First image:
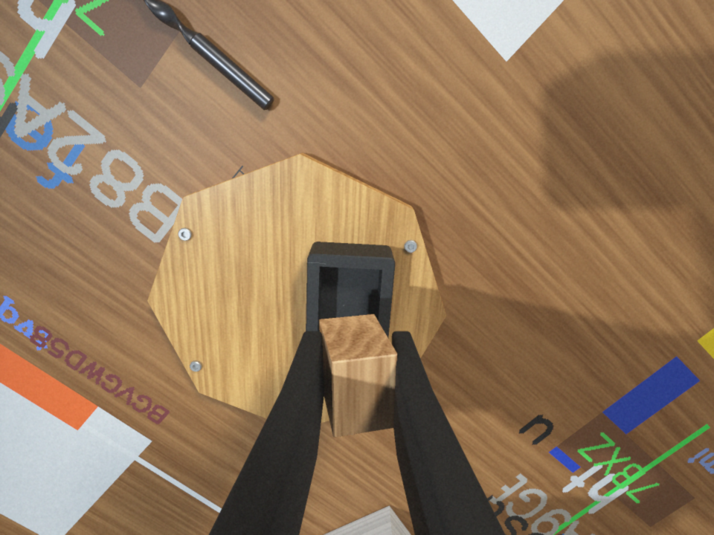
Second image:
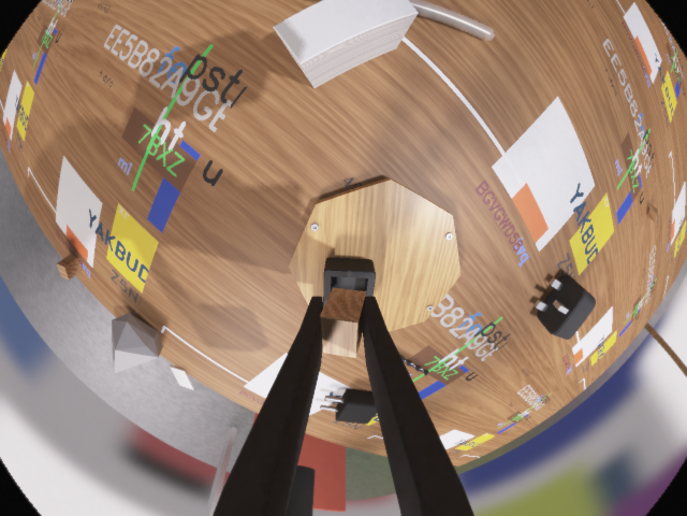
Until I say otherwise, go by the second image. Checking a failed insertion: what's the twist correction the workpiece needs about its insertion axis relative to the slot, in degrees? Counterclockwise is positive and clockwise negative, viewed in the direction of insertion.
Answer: -3°

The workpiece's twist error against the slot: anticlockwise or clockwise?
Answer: The twist error is anticlockwise.

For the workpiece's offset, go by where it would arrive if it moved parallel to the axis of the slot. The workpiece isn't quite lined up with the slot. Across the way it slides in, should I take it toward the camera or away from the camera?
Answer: away

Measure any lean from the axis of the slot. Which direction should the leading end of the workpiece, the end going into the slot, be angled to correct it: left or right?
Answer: left

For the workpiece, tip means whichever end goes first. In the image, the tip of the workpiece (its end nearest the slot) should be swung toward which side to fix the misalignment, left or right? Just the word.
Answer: left
